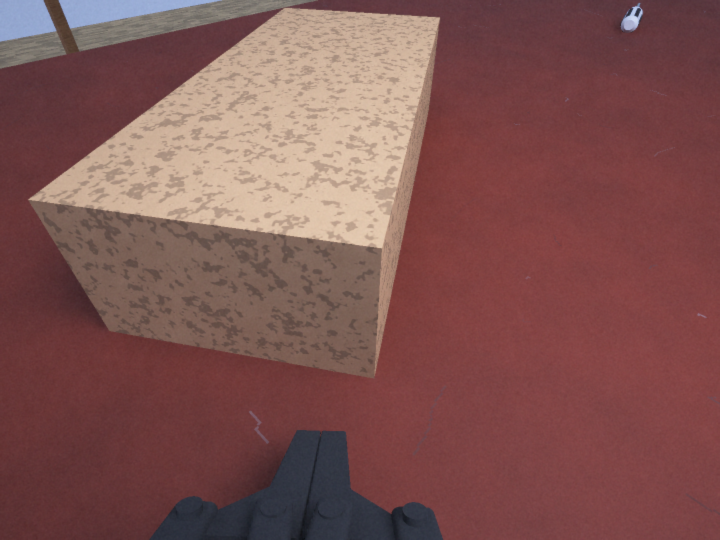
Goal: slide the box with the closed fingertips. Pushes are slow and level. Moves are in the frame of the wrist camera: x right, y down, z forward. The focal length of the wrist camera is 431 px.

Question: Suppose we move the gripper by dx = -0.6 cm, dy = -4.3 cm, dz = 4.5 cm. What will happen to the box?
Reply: It slides along with almost no turn.

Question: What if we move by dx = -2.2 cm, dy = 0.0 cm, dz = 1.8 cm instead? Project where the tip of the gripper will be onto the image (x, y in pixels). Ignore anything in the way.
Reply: (253, 425)

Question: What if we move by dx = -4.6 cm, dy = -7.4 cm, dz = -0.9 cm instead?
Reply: (123, 156)
